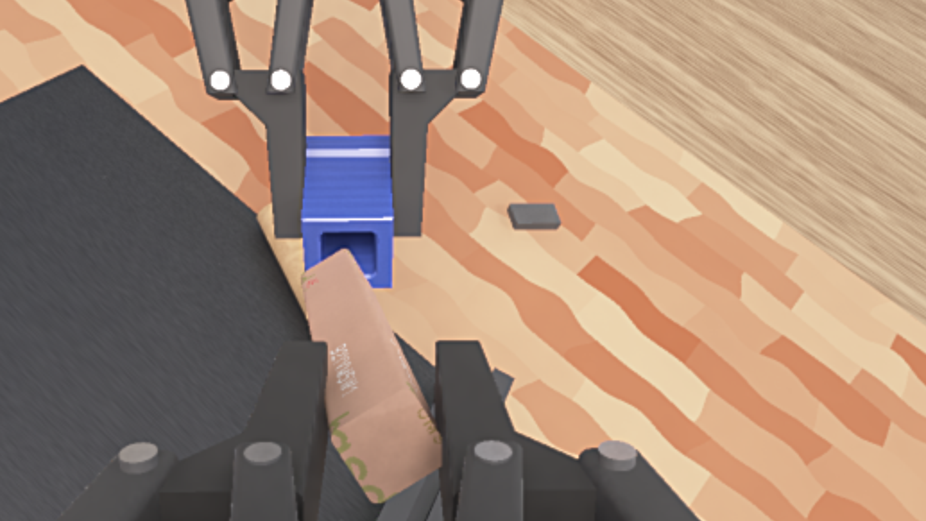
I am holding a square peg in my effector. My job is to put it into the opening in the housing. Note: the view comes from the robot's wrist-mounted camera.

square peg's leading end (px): [336, 284]
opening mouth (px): [348, 255]
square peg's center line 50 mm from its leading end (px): [360, 355]
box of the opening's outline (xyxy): [319, 233, 375, 277]
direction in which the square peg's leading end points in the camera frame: [-0.15, -0.18, 0.97]
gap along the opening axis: 1.1 cm
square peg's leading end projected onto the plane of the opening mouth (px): [337, 255]
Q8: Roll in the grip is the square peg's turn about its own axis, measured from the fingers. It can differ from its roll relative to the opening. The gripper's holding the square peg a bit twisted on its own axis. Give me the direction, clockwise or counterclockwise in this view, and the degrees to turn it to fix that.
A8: Clockwise, 30°
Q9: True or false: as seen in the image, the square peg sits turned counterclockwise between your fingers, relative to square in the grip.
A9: True
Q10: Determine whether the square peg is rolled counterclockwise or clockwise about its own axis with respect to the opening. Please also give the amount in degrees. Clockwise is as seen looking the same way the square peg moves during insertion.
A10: counterclockwise, 28 degrees
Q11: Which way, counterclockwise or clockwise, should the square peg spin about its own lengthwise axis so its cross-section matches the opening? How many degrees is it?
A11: clockwise, 28 degrees
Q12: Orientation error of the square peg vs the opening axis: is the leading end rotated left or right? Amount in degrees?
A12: left, 6 degrees
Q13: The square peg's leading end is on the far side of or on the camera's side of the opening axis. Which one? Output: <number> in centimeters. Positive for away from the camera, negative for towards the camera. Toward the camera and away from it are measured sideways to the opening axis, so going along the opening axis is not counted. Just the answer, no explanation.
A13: 0.0
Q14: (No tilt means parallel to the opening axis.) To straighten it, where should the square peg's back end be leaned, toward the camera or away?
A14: It should be leaned away from the camera.
